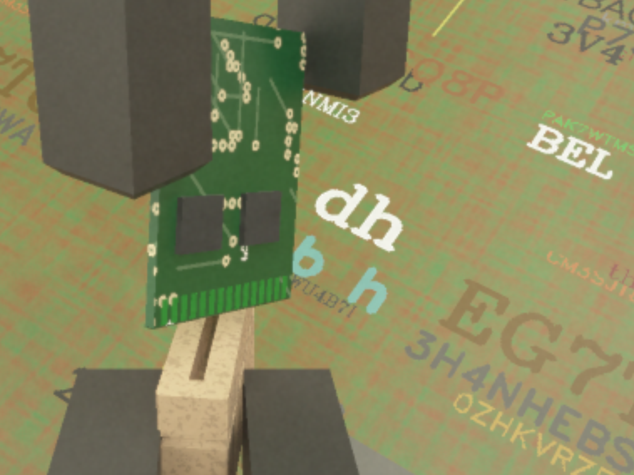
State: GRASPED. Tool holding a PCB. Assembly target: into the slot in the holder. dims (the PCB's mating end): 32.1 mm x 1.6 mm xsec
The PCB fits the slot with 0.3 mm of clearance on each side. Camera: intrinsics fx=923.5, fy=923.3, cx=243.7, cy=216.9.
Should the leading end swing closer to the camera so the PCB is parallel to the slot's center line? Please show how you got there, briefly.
If it were straight, the PCB would be seen about 59° from end-on
It's seen about 77° from end-on
Its back end leans 77 - 59 = 18° farther from the camera, so its leading end points closer to the camera
Final answer: No
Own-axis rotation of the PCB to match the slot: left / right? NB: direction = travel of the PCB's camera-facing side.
Right
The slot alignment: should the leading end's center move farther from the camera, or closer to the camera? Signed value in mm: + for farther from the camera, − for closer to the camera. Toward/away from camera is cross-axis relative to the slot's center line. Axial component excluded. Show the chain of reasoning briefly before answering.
Leading end at [224, 312], slot at [211, 320]
Gap along the axis ≈ 5.3 mm
Pushed straight in, it lands at [224, 342]
Its miss has a component of 22.2 px closer to the camera
Scale that way ≈ 3.48 px/mm
Offset = 22.2 / 3.48 = 6.4 mm
Final answer: 6.4
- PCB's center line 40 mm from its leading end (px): [238, 38]
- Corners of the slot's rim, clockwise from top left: [218, 270], [230, 271], [203, 381], [188, 380]
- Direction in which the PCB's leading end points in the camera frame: [-0.05, 0.99, 0.12]
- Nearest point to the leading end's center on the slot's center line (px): [211, 290]
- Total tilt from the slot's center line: 18°
